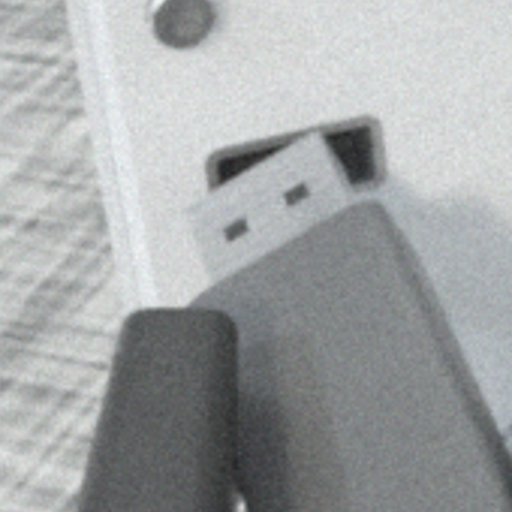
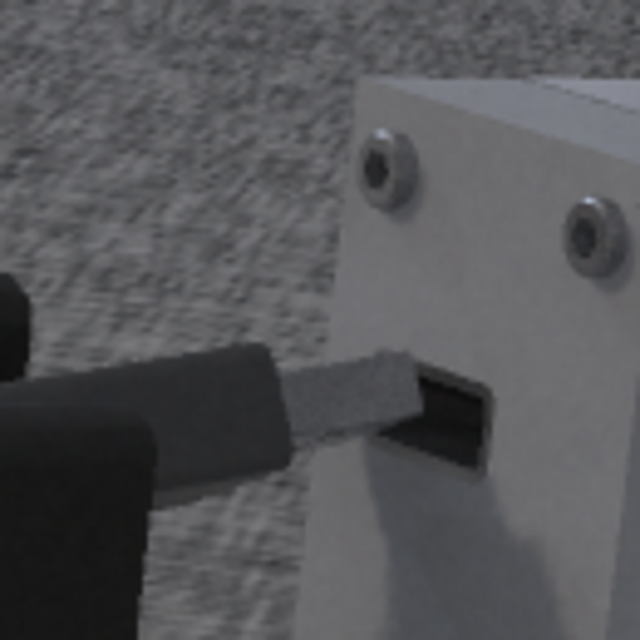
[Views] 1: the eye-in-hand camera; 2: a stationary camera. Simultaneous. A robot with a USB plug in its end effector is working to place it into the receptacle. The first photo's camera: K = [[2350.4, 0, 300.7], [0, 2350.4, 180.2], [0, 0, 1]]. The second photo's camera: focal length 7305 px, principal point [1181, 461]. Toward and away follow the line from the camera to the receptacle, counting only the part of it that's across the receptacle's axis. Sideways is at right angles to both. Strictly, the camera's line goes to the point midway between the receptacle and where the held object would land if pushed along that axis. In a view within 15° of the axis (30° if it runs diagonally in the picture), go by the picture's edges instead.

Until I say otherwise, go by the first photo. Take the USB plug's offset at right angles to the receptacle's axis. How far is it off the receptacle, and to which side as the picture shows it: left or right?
3 mm to the left
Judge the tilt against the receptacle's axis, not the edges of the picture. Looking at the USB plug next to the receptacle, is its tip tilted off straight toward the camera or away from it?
Its tip is tilted off toward the camera.
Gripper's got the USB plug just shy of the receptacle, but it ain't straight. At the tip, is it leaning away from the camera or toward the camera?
Toward
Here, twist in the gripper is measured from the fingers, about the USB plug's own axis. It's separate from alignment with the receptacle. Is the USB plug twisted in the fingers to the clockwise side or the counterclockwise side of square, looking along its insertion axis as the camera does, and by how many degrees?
the counterclockwise side, 28 degrees
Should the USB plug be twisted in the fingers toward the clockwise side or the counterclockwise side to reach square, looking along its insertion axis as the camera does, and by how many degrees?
the clockwise side, 28 degrees
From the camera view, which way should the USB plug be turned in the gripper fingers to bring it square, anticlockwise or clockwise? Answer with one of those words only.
clockwise
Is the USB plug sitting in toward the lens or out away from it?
in
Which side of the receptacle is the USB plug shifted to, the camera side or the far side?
The camera side, 1 mm.
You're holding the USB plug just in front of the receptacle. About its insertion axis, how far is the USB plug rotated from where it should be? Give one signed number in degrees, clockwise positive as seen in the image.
-23°
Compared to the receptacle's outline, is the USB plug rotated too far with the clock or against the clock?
against
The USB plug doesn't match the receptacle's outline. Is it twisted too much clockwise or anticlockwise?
anticlockwise
